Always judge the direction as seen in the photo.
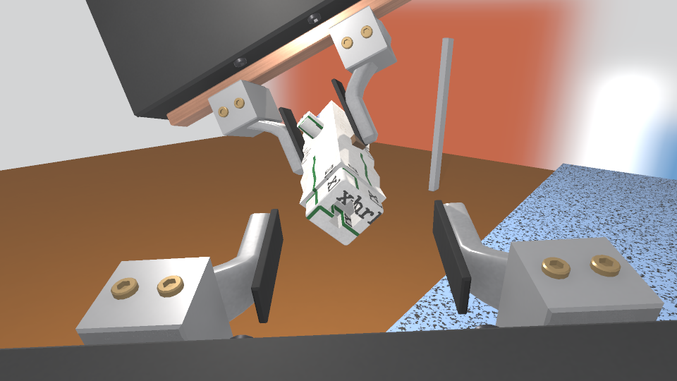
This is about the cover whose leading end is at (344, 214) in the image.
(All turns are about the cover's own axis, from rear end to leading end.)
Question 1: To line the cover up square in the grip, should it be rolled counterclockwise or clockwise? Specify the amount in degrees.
clockwise, 19 degrees
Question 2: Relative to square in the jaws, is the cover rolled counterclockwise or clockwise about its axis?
counterclockwise
